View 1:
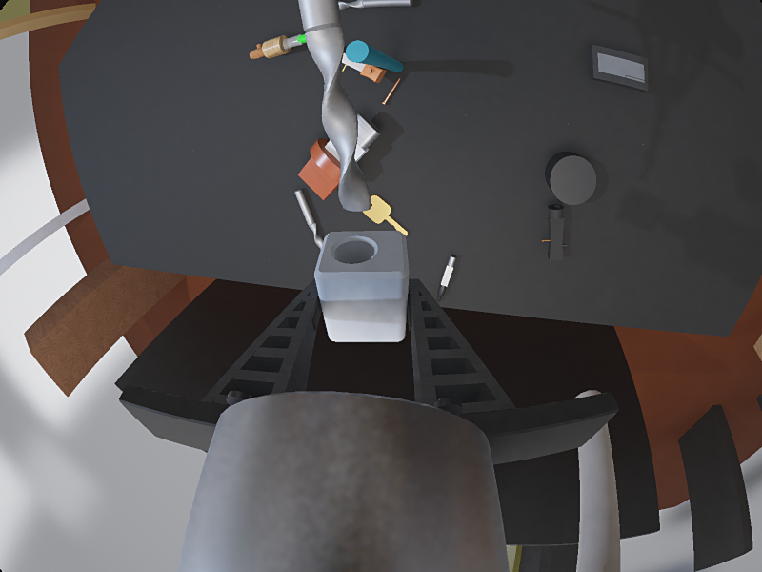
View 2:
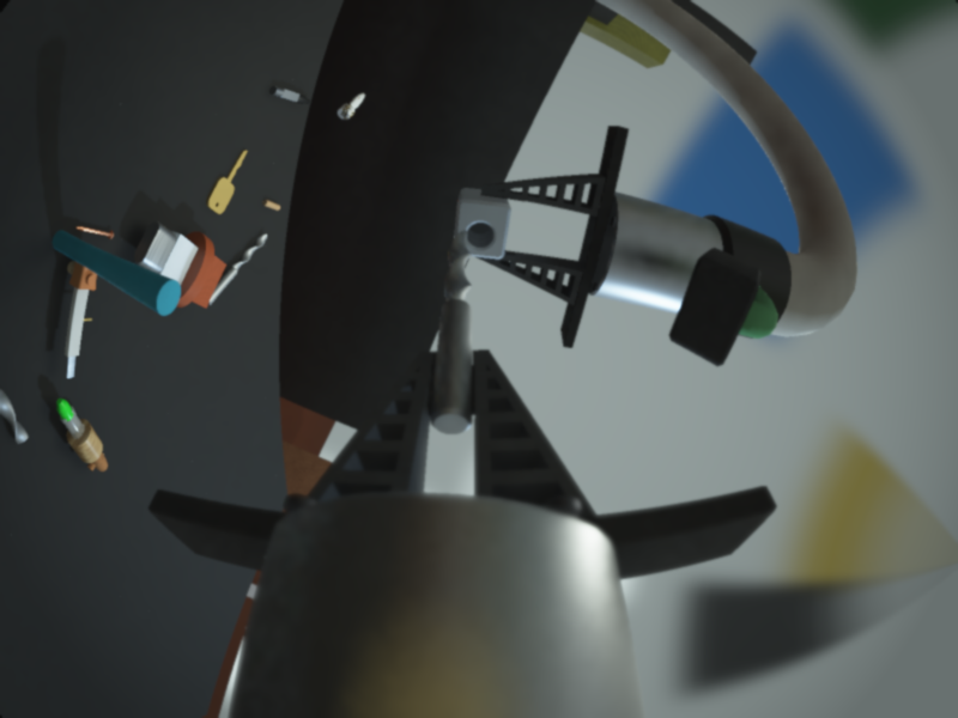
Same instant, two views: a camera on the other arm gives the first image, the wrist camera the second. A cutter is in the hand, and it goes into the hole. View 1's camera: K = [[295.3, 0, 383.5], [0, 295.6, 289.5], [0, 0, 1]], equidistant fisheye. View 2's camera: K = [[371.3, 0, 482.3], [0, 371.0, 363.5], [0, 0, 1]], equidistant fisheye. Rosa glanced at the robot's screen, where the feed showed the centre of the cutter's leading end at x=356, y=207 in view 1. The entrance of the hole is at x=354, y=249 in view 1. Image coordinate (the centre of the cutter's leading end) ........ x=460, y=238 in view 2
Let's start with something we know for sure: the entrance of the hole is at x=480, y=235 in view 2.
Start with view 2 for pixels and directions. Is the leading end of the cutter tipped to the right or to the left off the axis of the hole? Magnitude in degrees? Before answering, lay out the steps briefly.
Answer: Leading end at x=460, y=238
50 mm back along its center line: x=457, y=299
If it were straight, that would be at x=455, y=285
The difference has a component of 2.1 px to the right
At about 3.02 px/mm, that's 2.1 / 3.02 = 0.7 mm
Its rear end leans asin(0.7 / 50) = 1° that way, so its leading end points to the left
=> left, 1°
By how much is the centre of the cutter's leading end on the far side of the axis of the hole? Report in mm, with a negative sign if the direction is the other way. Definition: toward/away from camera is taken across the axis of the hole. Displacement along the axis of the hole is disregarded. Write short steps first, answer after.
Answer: View 2: leading end at x=460, y=238, hole at x=480, y=235
View 1: leading end at x=356, y=207, hole at x=354, y=249
Let g be the gap along the axis, d the offset away from view 2's camera, and s the offset to the right in view 2
s ≈ -8.9 mm
In view 2 it looks 1.0 mm out along the axis: 0.3 g + 0.95 d + 0.08 s = 1.0
In view 1 it looks 13.4 mm out along the axis: 0.82 g + 0.04 d - 0.58 s = 13.4
Solving: g = 10.1 mm, d = -1.4 mm
=> -1.4
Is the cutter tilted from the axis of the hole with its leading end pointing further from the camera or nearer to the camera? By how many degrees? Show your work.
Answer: If it were straight, the cutter would be seen about 18° from end-on
It's seen about 24° from end-on
Its rear end leans 24 - 18 = 6° further from the camera, so its leading end points nearer to the camera
=> nearer, 6°
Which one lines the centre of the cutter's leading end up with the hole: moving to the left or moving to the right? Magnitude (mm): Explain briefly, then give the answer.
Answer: Leading end at x=460, y=238, hole at x=480, y=235
Gap along the axis ≈ 10.2 mm
Pushed straight in, it lands at x=461, y=232
Its miss has a component of 18.8 px to the left
Scale that way ≈ 2.12 px/mm
Offset = 18.8 / 2.12 = 8.9 mm
=> right, 8.9 mm
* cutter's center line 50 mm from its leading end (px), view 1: x=327, y=50
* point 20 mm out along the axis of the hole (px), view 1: x=349, y=191
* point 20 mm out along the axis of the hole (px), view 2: x=480, y=249
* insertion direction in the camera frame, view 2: [-0.02, -0.60, 0.80]
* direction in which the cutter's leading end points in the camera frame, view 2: [-0.02, -0.69, 0.73]
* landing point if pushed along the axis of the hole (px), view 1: x=358, y=233
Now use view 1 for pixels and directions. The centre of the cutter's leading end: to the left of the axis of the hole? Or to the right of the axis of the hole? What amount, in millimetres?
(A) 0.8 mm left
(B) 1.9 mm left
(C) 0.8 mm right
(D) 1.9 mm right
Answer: D
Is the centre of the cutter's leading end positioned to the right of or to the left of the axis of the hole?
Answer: right
